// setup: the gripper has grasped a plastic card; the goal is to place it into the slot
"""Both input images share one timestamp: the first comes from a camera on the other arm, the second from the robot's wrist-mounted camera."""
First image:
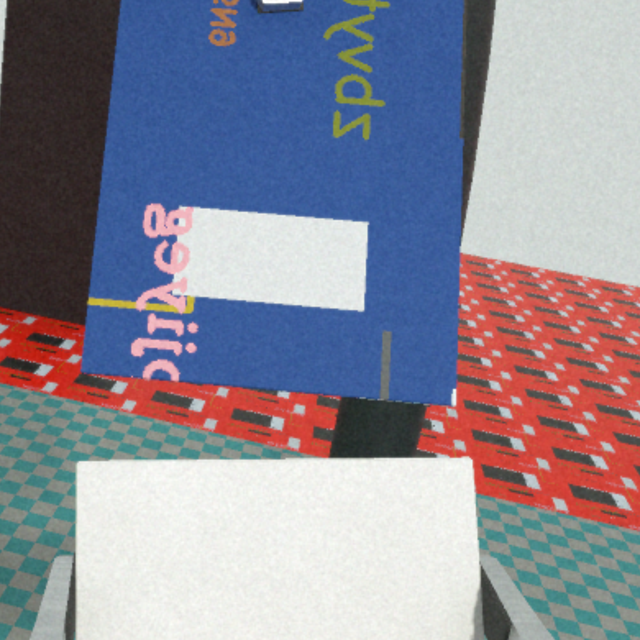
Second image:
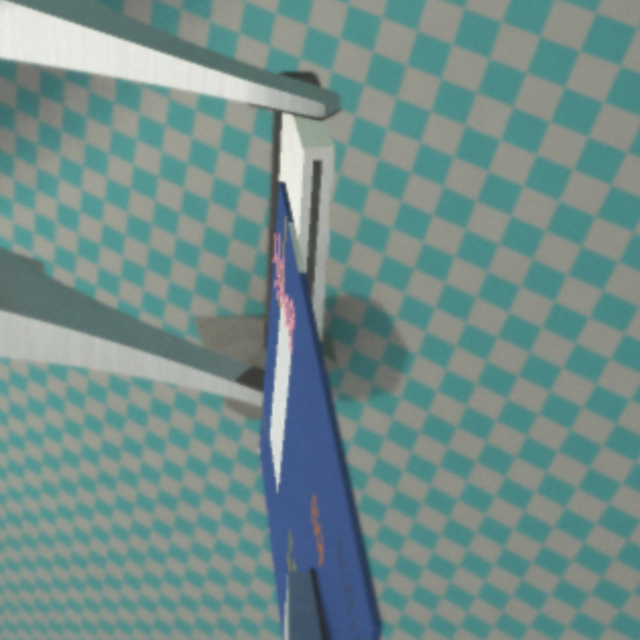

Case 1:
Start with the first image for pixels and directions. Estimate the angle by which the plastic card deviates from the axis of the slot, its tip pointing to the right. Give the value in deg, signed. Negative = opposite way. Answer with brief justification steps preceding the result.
Tip at x=267, y=389
50 mm back along its center line: x=288, y=71
If it were straight, that would be at x=257, y=66
The difference has a component of 31.8 px to the right
At about 6.57 px/mm, that's 31.8 / 6.57 = 4.8 mm
Its tail end leans asin(4.8 / 50) = 6° that way, so its tip points to the left
=> -6
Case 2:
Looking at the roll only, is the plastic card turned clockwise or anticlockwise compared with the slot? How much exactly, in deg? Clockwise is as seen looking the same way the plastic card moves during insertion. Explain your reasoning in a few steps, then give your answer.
Across its tip, its midline runs from x=90, y=373 to x=445, y=405
Matched to the slot, that would run from x=90, y=373 to x=444, y=406
So it's rolled about 1° clockwise
=> clockwise, 1 degree
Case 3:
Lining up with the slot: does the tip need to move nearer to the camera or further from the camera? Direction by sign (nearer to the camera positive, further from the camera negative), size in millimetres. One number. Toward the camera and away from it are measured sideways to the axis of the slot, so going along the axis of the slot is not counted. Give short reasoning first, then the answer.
The first image: tip at x=267, y=389, slot at x=272, y=459
The second image: tip at x=271, y=325, slot at x=308, y=306
Let g be the gap along the axis, d the offset away from the first image's camera, and s the offset to the right in the first image
s ≈ -0.5 mm
In the first image it looks 10.1 mm out along the axis: 1.0 g - 0.05 d = 10.1
In the second image it looks -6.8 mm across the axis (right is positive): 0.93 d - 0.38 s = -6.8
Solving: g = 9.7 mm, d = -7.5 mm
=> -7.5
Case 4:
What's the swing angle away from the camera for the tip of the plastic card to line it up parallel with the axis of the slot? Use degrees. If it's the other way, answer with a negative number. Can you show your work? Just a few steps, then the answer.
Tip at x=267, y=389
50 mm back along its center line: x=288, y=71
If it were straight, that would be at x=257, y=66
The difference has a component of 6.1 px further from the camera
At about 3.16 px/mm, that's 6.1 / 3.16 = 1.9 mm
Its tail end leans asin(1.9 / 50) = 2° that way, so its tip points nearer to the camera
=> 2
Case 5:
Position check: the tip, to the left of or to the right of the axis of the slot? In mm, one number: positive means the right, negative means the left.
-0.5
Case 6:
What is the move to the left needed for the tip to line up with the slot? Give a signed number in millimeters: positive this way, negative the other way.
-0.5
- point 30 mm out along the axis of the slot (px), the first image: x=266, y=266
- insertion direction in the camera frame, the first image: [0.01, 0.99, -0.16]
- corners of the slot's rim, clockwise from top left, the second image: x=313, y=164, x=322, y=164, x=304, y=430, x=296, y=430
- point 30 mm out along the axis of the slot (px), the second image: x=328, y=398
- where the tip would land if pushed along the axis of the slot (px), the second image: x=267, y=298
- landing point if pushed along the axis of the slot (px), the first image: x=269, y=457
